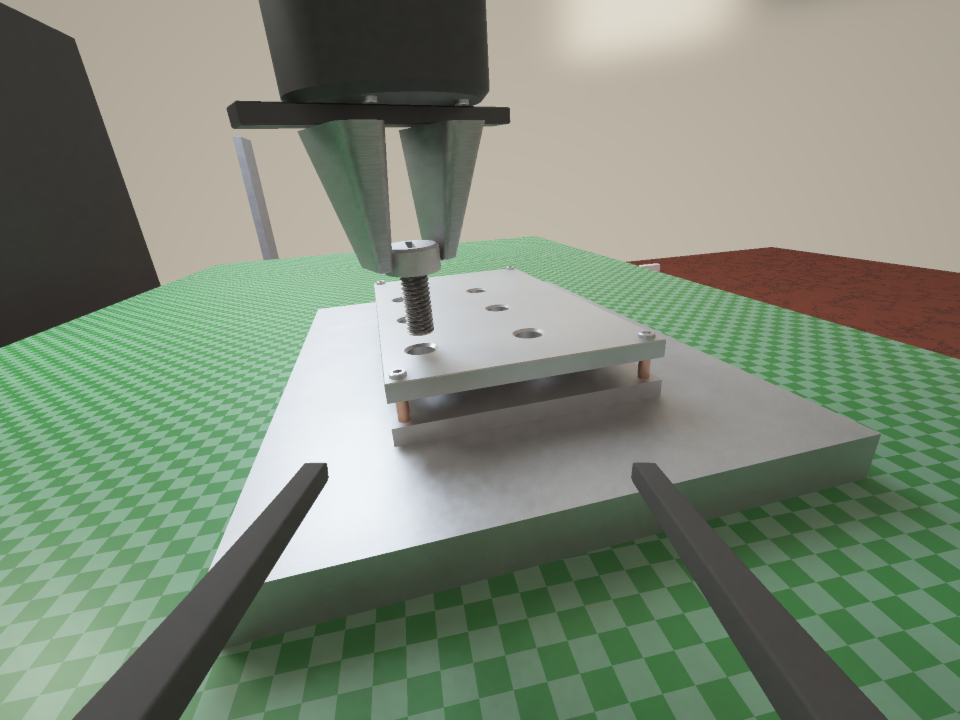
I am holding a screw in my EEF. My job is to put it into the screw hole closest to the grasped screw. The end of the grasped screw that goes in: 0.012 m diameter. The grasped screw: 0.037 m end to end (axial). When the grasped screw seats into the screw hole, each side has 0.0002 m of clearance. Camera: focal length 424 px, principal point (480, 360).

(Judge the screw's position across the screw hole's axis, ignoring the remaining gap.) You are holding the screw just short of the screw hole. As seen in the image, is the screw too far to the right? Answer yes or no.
Yes

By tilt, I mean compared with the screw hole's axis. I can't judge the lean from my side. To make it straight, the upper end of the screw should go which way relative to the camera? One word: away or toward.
away

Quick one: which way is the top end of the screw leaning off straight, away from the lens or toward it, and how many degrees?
Toward the lens, 3°
